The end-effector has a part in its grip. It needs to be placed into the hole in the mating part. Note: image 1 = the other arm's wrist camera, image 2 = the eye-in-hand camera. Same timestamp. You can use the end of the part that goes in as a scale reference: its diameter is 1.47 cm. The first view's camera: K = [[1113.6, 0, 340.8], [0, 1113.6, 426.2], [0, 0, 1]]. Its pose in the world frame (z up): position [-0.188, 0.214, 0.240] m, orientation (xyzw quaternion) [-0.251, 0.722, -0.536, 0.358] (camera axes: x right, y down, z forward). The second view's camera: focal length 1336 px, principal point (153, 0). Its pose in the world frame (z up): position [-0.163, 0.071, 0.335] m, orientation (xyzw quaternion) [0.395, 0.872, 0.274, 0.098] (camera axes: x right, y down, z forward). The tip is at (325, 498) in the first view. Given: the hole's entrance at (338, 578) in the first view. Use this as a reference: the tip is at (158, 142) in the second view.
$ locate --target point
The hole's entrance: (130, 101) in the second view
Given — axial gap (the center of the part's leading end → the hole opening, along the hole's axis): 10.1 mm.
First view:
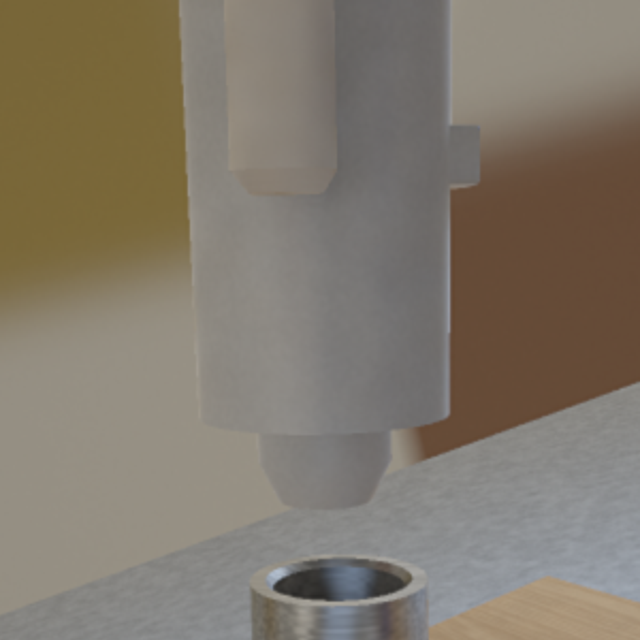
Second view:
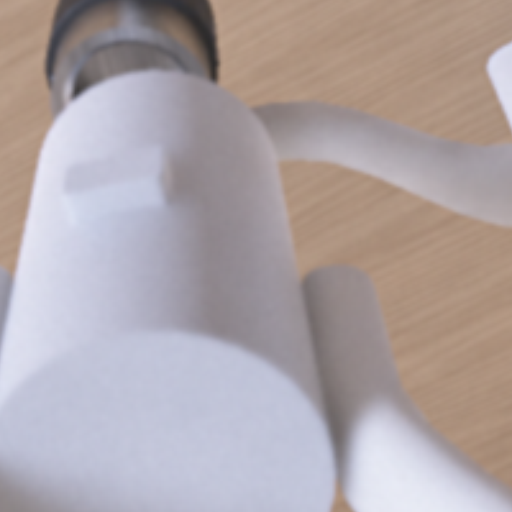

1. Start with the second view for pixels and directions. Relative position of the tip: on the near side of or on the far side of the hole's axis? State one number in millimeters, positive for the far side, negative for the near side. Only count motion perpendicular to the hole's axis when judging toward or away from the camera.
0.6
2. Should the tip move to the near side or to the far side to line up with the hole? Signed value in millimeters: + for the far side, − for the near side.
-0.6
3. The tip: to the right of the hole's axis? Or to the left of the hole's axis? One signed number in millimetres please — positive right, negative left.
3.6
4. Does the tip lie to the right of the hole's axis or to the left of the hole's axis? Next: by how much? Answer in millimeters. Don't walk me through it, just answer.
right, 3.6 mm
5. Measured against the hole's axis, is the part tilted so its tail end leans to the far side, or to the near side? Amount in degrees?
0°
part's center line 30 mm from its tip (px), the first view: (320, 223)
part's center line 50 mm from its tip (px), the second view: (156, 410)
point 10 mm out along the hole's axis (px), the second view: (128, 136)
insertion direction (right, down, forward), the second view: [0.01, -0.35, 0.94]
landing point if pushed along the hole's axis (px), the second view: (158, 106)
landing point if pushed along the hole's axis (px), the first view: (327, 587)
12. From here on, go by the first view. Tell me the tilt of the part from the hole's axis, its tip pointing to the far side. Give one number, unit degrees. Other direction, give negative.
0
